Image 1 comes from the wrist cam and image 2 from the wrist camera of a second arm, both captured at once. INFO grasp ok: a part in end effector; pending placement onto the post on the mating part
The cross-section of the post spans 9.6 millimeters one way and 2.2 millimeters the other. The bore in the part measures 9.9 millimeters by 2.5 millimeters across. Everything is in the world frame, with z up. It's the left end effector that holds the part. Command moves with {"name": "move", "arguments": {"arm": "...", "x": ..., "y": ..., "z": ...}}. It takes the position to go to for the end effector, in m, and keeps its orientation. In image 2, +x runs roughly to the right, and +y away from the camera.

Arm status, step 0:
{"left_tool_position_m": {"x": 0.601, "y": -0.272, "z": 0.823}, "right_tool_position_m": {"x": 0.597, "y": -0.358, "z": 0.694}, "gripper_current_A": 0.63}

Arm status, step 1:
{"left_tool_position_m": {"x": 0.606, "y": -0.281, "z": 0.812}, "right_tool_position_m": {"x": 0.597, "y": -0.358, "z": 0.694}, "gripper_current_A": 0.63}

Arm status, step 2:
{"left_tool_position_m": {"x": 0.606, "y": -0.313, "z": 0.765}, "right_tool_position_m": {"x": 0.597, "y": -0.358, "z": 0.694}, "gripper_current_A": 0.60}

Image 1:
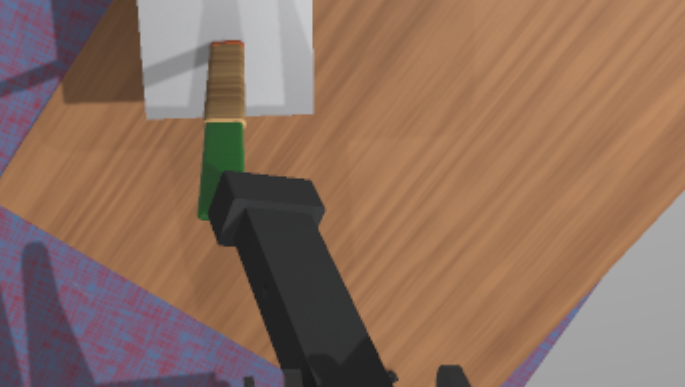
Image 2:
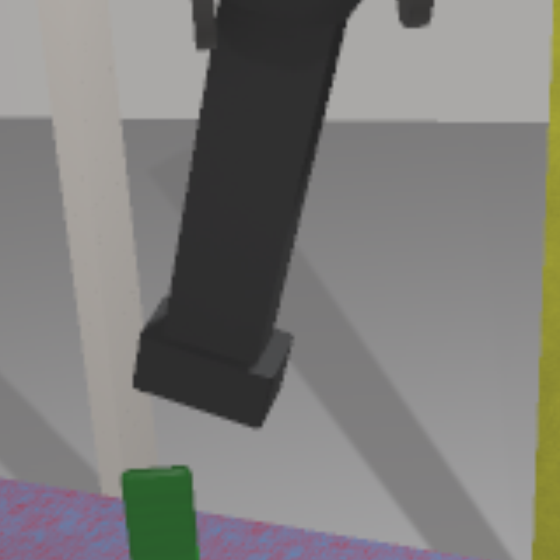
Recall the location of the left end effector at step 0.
{"x": 0.601, "y": -0.272, "z": 0.823}

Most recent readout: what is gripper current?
0.60 A

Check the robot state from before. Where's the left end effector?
{"x": 0.606, "y": -0.313, "z": 0.765}

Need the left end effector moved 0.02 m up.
{"name": "move", "arguments": {"arm": "left", "x": 0.606, "y": -0.313, "z": 0.785}}

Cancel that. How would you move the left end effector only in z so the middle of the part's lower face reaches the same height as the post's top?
{"name": "move", "arguments": {"arm": "left", "x": 0.606, "y": -0.313, "z": 0.757}}
